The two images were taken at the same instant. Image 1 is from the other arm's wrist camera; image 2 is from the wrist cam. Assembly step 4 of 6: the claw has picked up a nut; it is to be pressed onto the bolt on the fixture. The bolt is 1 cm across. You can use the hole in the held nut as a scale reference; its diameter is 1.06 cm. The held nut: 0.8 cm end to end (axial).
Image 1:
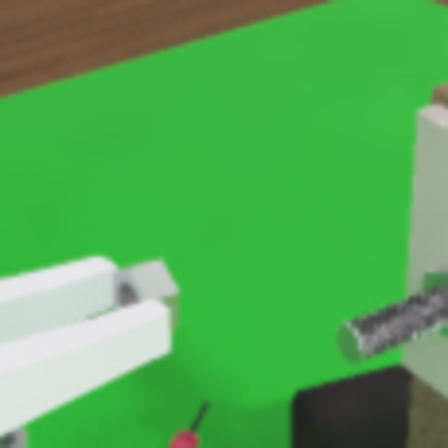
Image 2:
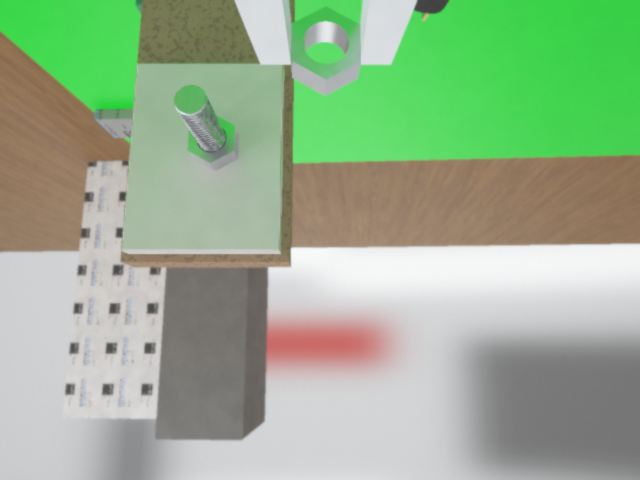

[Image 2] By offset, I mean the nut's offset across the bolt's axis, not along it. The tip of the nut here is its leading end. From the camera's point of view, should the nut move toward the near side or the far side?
Toward the far side.
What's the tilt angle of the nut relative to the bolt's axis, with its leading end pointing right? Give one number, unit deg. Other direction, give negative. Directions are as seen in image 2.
-1
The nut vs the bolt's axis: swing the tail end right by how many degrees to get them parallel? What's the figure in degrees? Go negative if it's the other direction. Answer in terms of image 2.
-1
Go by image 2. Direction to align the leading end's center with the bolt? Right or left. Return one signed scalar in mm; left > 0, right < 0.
37.4
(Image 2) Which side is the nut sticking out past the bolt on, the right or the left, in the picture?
right
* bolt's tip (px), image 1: [348, 344]
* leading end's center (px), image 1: [162, 293]
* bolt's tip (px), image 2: [190, 99]
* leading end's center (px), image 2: [324, 61]
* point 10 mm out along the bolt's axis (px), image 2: [180, 82]
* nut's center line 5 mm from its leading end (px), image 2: [325, 50]
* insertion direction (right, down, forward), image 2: [0.00, 0.21, 0.98]
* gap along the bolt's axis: 23.6 mm
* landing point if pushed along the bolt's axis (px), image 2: [325, 104]
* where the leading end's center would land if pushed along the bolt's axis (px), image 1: [246, 263]
